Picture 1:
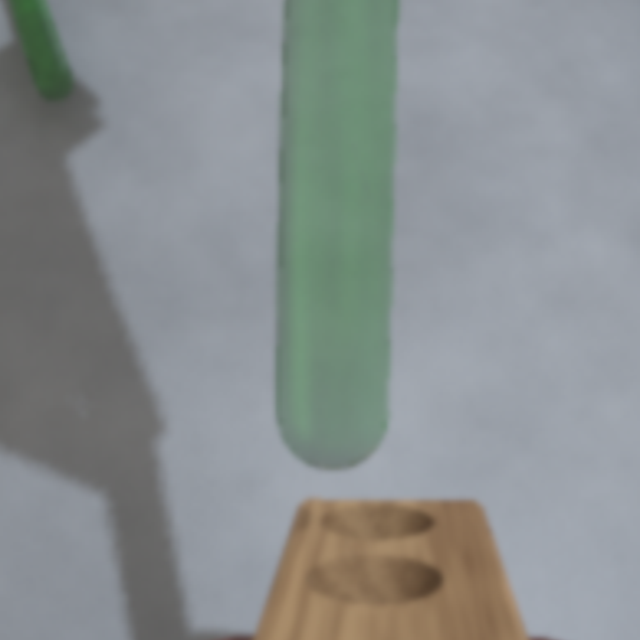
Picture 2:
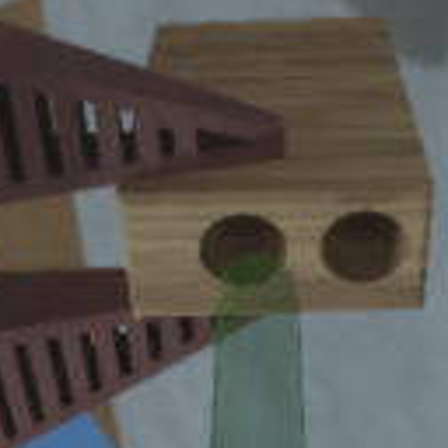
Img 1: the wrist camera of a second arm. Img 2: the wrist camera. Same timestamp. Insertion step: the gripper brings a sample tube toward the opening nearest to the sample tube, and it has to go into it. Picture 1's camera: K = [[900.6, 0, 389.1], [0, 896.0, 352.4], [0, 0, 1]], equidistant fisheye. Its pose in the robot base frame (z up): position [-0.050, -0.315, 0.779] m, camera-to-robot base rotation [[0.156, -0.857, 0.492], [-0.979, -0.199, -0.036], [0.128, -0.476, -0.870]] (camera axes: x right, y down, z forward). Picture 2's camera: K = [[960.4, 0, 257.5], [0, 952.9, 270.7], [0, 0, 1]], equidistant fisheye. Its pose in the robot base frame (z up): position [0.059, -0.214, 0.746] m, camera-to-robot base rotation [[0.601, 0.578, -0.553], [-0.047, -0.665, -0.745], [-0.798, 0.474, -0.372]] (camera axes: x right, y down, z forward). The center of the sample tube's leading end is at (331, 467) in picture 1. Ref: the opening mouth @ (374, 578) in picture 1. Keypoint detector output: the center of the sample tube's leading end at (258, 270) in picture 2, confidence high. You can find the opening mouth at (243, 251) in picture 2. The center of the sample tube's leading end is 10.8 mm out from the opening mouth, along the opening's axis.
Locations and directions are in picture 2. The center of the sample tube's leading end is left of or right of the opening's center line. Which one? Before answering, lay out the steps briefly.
Leading end at (258, 270), opening at (243, 251)
Gap along the axis ≈ 10.8 mm
Pushed straight in, it lands at (258, 227)
Its miss has a component of 14.7 px right
Scale that way ≈ 6.56 px/mm
Offset = 14.7 / 6.56 = 2.2 mm
=> Right
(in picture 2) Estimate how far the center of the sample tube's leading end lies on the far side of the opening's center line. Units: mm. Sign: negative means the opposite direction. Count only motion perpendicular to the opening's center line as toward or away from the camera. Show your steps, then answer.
Picture 2: leading end at (258, 270), opening at (243, 251)
Picture 1: leading end at (331, 467), opening at (374, 578)
Let g be the gap along the axis, d the offset away from picture 2's camera, and s the offset to the right in picture 2
s ≈ 2.2 mm
In picture 2 it looks 2.7 mm out along the axis: 0.59 g + 0.81 d - 0.01 s = 2.7
In picture 1 it looks 11.0 mm out along the axis: 0.93 g - 0.02 d + 0.37 s = 11.0
Solving: g = 10.9 mm, d = -4.5 mm
=> -4.5
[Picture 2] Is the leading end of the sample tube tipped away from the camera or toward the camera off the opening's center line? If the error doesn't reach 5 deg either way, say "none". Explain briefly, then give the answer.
If it were straight, the sample tube would be seen about 37° from end-on
It's seen about 38° from end-on
Its back end leans 38 - 37 = 1° away from the camera, so its leading end points toward the camera
=> none
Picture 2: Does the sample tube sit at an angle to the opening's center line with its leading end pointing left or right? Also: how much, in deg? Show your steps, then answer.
Leading end at (258, 270)
30 mm back along its center line: (257, 424)
If it were straight, that would be at (258, 421)
The difference has a component of 0.0 px left
At about 8.46 px/mm, that's 0.0 / 8.46 = 0.0 mm
Its back end leans asin(0.0 / 30) = 0° that way
=> 0 deg
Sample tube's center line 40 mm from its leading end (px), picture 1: (339, 61)
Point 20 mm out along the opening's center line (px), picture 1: (375, 380)
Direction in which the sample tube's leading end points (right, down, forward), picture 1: [-0.02, 0.99, 0.13]
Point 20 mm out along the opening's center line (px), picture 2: (241, 335)
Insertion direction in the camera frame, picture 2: [0.00, -0.60, 0.80]
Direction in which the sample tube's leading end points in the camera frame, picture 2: [0.00, -0.61, 0.79]
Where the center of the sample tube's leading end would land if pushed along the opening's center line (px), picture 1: (332, 568)
